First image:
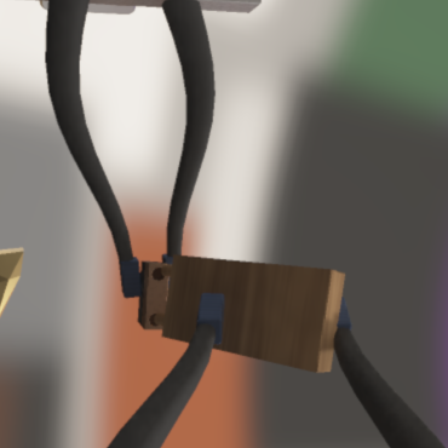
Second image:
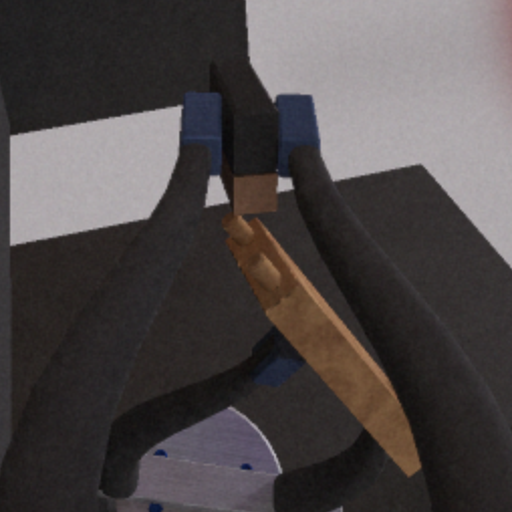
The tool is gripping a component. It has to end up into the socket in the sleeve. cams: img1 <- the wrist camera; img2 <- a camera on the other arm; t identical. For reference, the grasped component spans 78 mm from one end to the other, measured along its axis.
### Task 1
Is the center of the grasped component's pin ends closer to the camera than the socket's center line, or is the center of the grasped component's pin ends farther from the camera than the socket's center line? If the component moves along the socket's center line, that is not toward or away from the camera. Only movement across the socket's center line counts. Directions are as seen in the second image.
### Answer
Closer
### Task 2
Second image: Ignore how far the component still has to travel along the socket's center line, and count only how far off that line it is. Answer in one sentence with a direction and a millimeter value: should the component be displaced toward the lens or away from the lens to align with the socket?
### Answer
It should be displaced 2.7 mm away from the lens.
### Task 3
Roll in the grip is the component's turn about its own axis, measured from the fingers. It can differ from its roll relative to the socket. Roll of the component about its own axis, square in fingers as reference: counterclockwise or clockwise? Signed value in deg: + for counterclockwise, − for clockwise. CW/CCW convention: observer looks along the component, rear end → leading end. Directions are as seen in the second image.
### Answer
-12
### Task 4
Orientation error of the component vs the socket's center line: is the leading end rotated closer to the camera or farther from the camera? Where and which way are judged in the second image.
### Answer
Closer
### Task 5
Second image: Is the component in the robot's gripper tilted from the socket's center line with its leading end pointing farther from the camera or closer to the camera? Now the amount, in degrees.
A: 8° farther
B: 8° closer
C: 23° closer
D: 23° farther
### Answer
B
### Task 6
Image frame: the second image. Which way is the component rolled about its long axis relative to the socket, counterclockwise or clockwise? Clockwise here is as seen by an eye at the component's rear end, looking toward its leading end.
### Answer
Clockwise
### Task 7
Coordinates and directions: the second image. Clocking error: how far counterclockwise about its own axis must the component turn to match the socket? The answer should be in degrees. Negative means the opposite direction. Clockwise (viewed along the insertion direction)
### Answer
+6
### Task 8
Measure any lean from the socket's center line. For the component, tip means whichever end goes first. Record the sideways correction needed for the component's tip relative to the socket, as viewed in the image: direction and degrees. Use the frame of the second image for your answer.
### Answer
Right, 33°
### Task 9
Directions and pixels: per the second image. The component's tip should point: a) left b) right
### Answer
b
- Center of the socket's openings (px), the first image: (157, 297)
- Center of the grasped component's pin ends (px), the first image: (161, 294)
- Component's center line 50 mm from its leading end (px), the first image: (260, 310)
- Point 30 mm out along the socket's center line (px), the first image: (170, 305)
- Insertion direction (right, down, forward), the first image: [-0.35, -0.12, 0.93]
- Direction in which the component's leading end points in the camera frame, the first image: [-0.81, -0.12, 0.57]
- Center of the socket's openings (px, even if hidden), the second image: (241, 180)
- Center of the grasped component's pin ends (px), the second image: (240, 238)
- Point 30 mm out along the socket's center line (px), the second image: (240, 289)
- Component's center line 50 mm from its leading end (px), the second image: (346, 363)
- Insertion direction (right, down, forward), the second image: [0.00, -0.90, -0.43]
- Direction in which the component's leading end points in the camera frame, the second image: [-0.55, -0.71, -0.45]
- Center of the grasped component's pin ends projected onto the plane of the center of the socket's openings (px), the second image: (240, 186)
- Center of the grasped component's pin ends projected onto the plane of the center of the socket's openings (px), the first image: (155, 291)
